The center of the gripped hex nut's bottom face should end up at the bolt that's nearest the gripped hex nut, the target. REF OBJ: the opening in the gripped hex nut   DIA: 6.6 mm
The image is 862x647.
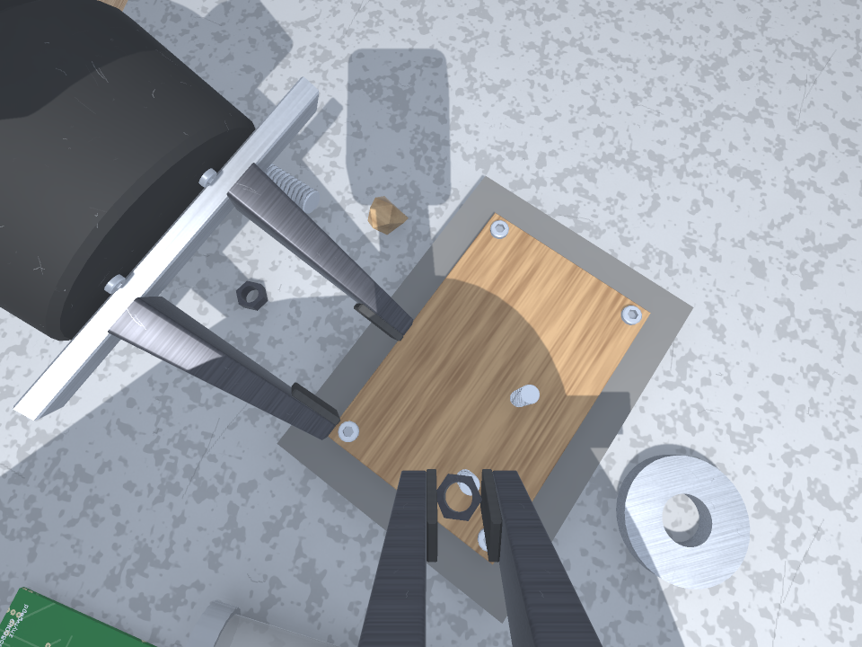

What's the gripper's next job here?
Tilt the gripped hex nut's rear end 7° to the right and 7° toward the bottom of the picture, pivoting on its leading end. Shift the gripped hex nut 4.7 mm to the right. Then guide it straight on.
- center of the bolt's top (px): x=470, y=484
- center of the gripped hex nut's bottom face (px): x=459, y=496
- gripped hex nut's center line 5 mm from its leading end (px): x=457, y=496
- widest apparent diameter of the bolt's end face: 21 px
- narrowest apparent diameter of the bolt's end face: 20 px
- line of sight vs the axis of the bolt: 8°

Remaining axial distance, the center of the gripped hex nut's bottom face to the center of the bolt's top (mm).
Unclear from nearly end-on: probably 10 to 25 mm. A side view would settle it.
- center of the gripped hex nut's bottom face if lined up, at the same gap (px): x=478, y=495
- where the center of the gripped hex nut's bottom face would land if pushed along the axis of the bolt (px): x=453, y=485
